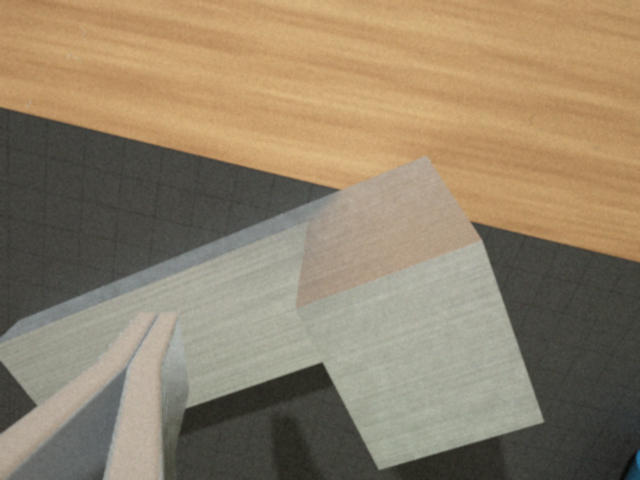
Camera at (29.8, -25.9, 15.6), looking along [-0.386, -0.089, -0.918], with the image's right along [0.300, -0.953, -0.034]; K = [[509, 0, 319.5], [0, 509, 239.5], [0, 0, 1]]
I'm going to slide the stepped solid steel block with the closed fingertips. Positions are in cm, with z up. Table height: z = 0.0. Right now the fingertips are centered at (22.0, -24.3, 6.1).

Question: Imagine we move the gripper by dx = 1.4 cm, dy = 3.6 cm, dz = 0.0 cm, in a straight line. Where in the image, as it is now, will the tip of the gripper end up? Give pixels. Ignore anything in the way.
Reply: (9, 255)

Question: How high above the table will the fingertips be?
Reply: 6.1 cm

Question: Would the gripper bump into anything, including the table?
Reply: No.
